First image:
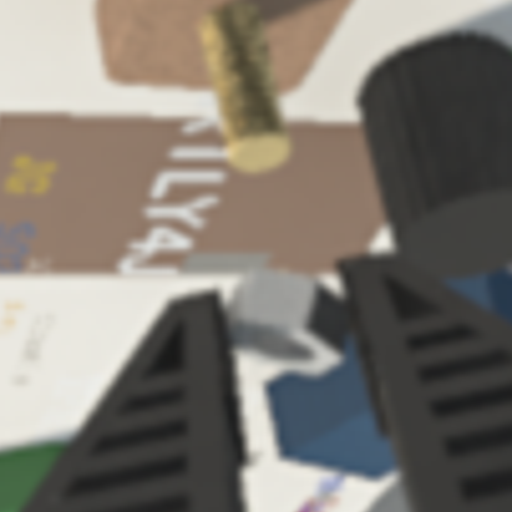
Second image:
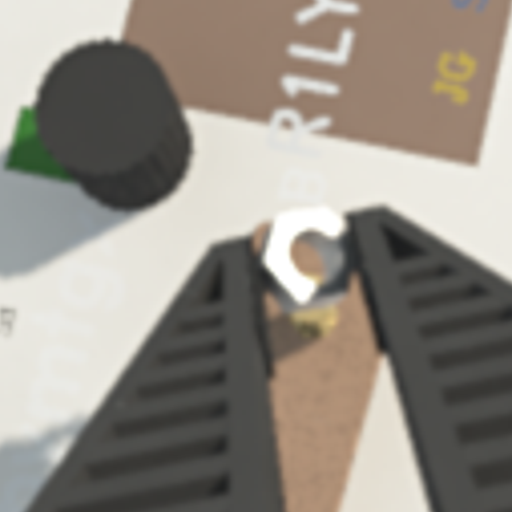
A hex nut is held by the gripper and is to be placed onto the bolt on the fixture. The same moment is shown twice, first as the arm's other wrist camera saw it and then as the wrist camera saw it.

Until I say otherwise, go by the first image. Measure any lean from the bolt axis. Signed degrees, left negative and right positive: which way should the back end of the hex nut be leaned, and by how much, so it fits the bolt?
+25°
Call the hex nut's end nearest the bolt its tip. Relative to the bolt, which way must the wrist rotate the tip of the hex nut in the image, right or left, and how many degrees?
Left, 25 degrees
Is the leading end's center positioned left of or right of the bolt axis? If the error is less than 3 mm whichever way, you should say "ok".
ok
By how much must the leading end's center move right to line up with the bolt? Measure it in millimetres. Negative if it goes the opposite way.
0
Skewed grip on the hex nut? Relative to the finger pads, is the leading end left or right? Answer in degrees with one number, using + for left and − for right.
-25
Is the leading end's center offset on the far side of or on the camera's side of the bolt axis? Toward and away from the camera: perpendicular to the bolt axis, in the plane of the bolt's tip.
Far side
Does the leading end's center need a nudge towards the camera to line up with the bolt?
Yes
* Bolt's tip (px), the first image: (259, 154)
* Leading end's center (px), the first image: (294, 294)
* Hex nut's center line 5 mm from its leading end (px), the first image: (283, 333)
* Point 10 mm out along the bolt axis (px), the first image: (275, 224)
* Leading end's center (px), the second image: (297, 269)
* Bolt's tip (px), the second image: (308, 298)
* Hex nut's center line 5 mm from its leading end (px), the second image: (309, 258)
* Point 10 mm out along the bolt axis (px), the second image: (305, 287)
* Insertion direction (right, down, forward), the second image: [0.12, 0.16, 0.98]
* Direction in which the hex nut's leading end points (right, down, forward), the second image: [-0.29, 0.28, 0.91]
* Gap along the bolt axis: 19 mm
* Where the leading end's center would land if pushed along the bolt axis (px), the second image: (304, 291)
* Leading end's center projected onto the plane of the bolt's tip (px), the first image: (264, 158)
